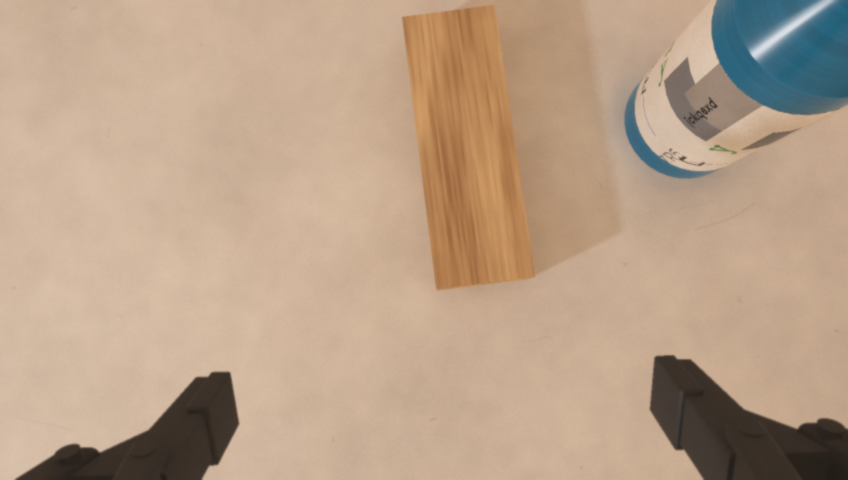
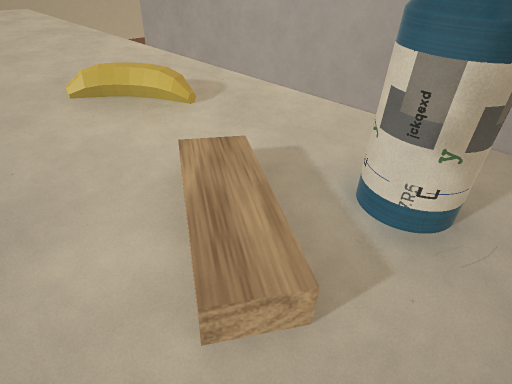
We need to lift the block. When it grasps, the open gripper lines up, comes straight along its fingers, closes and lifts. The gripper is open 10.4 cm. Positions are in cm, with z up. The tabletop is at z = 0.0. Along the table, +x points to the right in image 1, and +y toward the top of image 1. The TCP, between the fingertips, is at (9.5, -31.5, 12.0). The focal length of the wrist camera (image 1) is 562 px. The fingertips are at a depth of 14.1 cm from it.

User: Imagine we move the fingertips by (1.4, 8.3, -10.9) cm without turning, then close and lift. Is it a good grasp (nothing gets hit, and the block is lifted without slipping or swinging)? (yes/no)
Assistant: yes

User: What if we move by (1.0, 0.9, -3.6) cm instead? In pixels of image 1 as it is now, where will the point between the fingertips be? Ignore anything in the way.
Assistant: (472, 344)

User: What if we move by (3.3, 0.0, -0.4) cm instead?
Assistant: (570, 389)

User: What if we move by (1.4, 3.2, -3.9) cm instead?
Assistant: (483, 273)

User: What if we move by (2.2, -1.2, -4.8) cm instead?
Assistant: (506, 408)
